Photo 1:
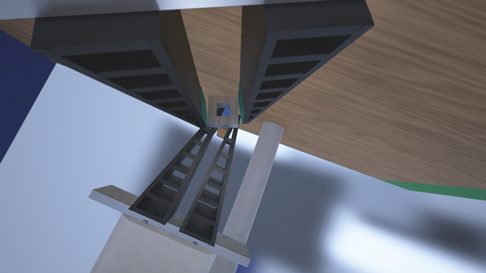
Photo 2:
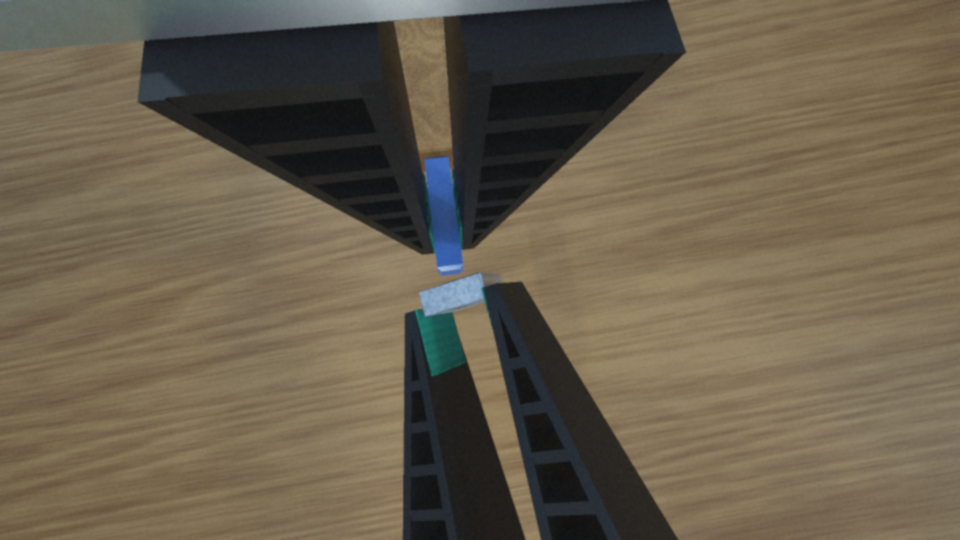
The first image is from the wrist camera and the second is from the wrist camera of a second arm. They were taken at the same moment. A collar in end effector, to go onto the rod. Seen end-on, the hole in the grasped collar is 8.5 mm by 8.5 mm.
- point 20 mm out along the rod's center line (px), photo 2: (459, 339)
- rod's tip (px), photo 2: (451, 272)
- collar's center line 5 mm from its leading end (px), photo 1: (223, 110)
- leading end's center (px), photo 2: (461, 282)
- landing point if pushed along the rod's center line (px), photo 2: (459, 268)
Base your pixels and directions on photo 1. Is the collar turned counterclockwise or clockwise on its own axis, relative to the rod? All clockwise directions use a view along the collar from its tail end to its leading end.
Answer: counterclockwise
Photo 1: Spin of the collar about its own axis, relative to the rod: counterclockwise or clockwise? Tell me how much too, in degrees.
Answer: counterclockwise, 24°
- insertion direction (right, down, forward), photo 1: [-0.13, 0.12, 0.98]
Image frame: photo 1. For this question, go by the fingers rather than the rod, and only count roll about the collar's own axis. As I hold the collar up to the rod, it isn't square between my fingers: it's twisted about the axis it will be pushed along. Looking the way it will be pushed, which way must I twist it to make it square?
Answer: Counterclockwise
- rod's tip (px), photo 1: (229, 112)
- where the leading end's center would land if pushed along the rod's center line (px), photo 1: (223, 115)
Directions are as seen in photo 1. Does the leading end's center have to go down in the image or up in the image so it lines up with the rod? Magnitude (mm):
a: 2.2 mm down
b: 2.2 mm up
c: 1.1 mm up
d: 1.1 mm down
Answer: b
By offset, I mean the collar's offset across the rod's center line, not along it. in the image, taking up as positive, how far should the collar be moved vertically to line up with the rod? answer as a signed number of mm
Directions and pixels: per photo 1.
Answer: +2.2 mm
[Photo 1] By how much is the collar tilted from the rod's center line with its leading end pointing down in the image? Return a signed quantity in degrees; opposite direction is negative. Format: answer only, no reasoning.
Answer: 9
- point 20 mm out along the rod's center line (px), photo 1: (231, 104)
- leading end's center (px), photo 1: (223, 113)
